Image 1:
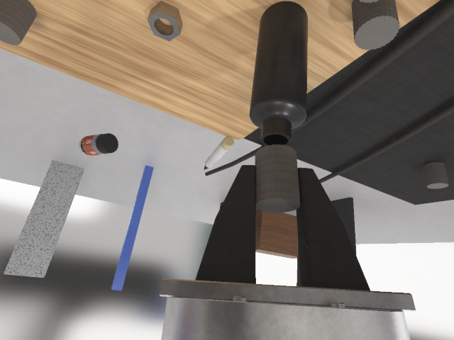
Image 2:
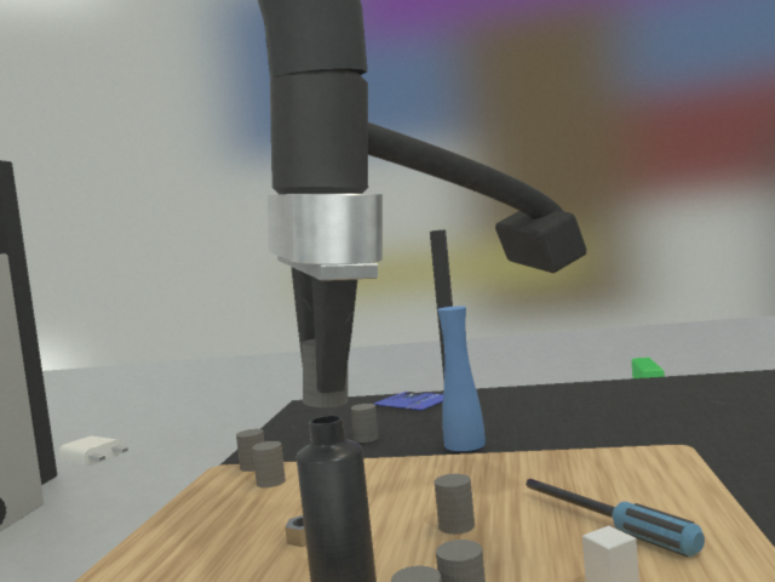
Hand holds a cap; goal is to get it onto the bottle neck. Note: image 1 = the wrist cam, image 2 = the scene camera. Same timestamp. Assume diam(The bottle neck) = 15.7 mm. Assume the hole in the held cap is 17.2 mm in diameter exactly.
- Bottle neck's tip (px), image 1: (275, 140)
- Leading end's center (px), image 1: (275, 155)
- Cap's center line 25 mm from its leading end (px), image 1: (277, 201)
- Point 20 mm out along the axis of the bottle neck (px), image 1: (273, 175)
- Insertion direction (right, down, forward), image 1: [0.13, -0.92, 0.37]
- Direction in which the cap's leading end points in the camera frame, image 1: [0.05, -0.89, 0.44]
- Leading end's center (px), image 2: (325, 400)
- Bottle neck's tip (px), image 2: (325, 419)
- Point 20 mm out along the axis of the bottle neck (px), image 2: (321, 377)
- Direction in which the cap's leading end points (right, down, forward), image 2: [0.00, 0.99, 0.13]
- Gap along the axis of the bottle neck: 9 mm
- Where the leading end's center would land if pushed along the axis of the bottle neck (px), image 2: (327, 419)
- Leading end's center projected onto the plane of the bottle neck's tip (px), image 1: (276, 140)
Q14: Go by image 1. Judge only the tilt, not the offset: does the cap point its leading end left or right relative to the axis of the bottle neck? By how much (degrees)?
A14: Left, 5.0°
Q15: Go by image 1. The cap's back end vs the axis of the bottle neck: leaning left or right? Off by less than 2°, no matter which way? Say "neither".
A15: Right
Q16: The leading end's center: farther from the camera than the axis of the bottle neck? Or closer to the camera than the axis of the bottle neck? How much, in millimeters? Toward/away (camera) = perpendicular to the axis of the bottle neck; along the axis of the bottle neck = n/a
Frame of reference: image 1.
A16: Closer, 1 mm
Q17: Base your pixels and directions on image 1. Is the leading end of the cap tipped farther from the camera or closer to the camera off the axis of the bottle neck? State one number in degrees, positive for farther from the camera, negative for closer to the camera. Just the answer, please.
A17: 3.9
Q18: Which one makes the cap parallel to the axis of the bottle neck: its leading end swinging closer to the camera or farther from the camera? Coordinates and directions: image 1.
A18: Closer
